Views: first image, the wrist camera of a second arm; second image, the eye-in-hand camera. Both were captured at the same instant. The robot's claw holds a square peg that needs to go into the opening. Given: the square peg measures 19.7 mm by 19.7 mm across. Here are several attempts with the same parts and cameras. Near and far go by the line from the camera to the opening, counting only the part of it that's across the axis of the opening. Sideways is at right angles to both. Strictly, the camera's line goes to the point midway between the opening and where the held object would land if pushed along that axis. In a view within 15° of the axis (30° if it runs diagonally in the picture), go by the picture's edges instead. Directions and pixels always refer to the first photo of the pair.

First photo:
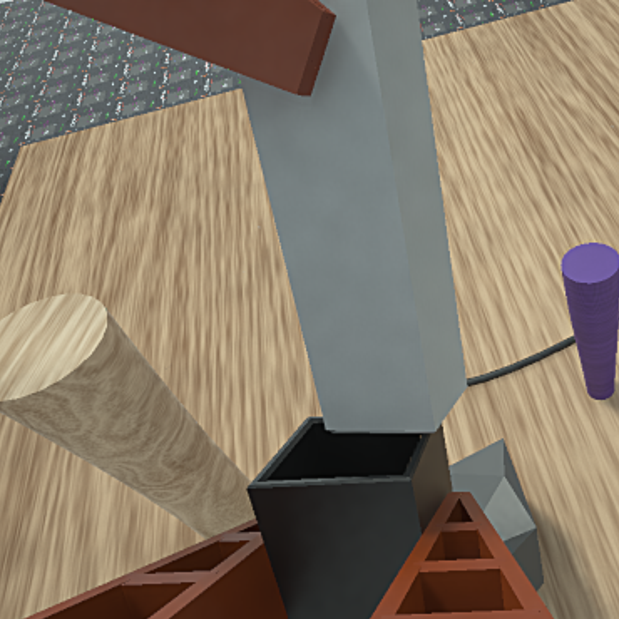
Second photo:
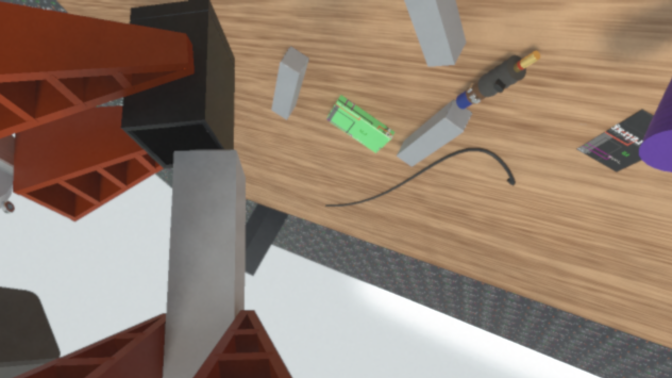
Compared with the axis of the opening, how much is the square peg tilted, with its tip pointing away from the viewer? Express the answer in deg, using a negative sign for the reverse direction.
0.0
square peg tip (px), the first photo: (401, 411)
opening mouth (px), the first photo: (352, 443)
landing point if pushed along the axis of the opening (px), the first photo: (404, 422)

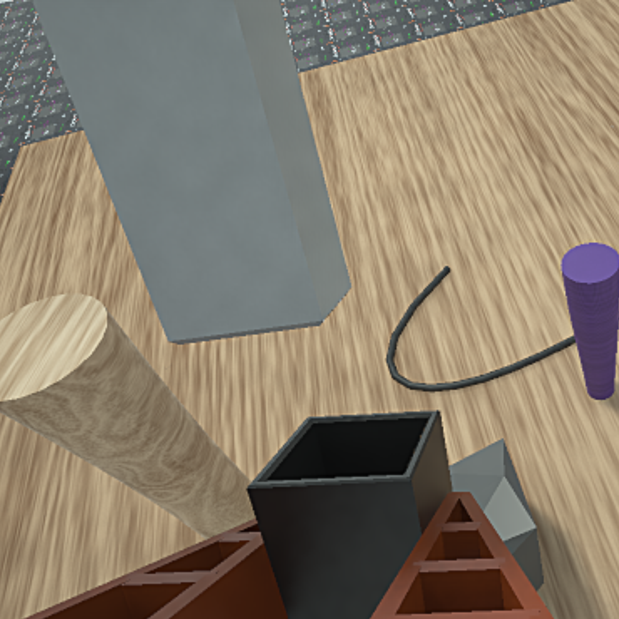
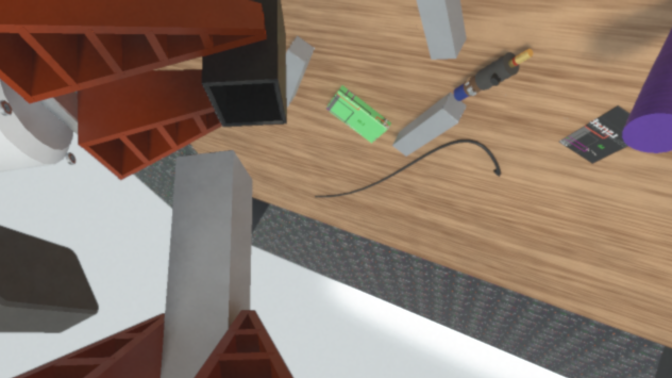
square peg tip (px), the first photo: (271, 316)
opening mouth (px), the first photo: (352, 443)
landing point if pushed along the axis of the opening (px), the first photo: (312, 473)

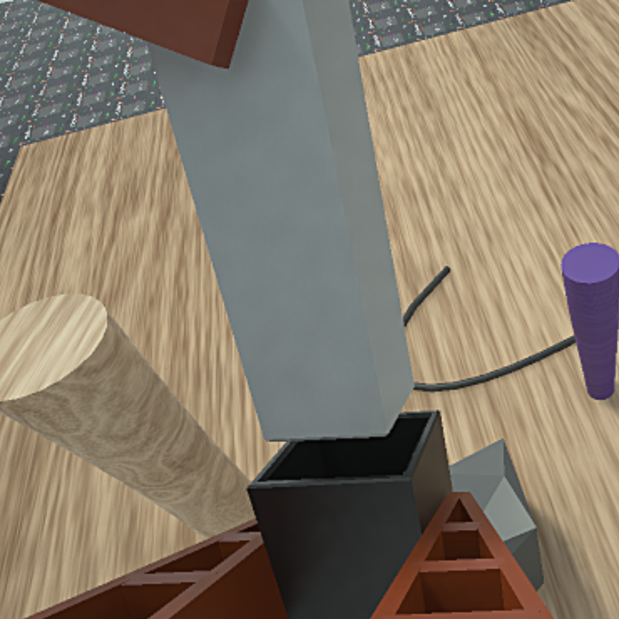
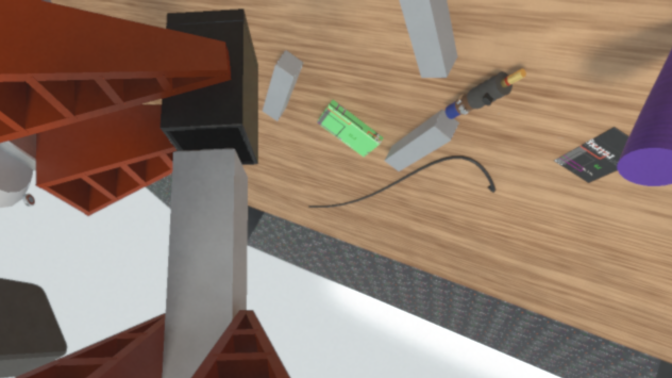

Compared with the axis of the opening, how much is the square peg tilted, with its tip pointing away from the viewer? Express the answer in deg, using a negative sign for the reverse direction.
0.0
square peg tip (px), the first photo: (346, 415)
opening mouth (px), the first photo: (352, 443)
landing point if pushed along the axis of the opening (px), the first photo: (352, 443)

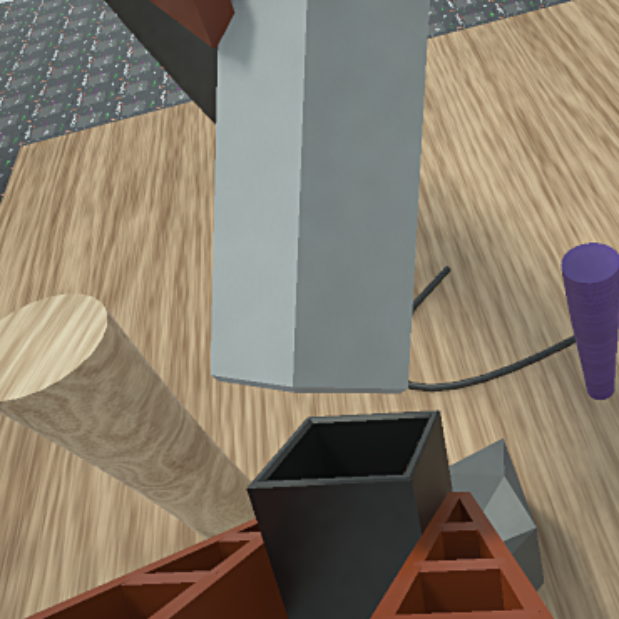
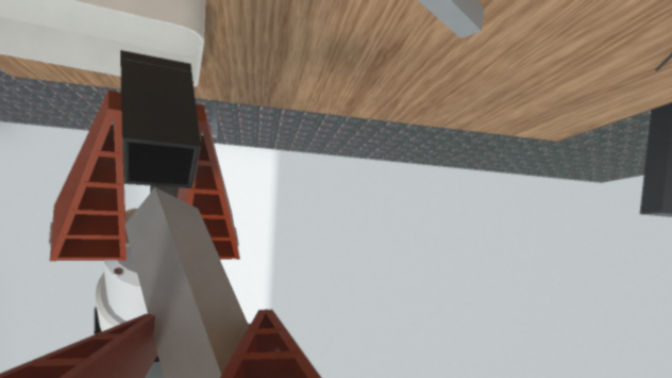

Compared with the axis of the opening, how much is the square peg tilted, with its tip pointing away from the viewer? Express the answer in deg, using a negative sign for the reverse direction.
-15.8
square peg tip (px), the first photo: (312, 387)
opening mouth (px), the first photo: (352, 443)
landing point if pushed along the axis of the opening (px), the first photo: (333, 474)
